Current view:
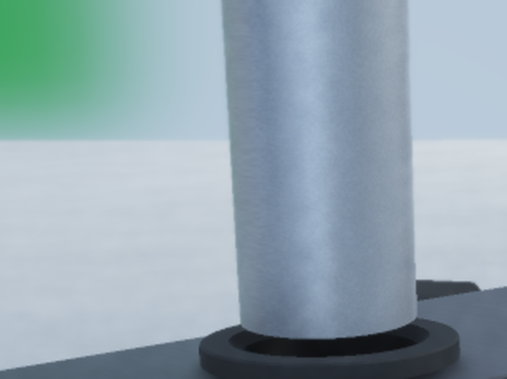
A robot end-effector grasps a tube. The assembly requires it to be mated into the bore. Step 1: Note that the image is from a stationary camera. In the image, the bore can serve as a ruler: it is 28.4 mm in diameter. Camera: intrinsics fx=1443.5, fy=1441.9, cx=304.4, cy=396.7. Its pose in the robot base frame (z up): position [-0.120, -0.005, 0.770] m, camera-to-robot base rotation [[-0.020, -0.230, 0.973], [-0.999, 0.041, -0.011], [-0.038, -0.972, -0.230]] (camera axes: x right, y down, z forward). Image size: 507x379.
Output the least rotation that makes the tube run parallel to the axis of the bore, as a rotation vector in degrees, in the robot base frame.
[1, 3, 0]

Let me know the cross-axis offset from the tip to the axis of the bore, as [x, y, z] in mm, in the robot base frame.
[0.0, 0.0, 0.0]

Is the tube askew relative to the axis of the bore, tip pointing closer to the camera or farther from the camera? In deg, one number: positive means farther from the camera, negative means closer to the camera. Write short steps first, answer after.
If it were straight, the tube would be seen about 80° from end-on
It's seen about 77° from end-on
Its top leans 80 - 77 = 3° closer to the camera, so its tip points farther from the camera
So: 3
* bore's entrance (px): [329, 336]
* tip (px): [328, 317]
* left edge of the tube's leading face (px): [240, 321]
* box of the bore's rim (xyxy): [240, 320, 417, 354]
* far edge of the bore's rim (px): [328, 320]
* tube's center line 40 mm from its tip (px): [317, 61]
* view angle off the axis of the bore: 79°
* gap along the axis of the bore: 3.1 mm
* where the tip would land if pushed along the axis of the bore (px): [328, 336]
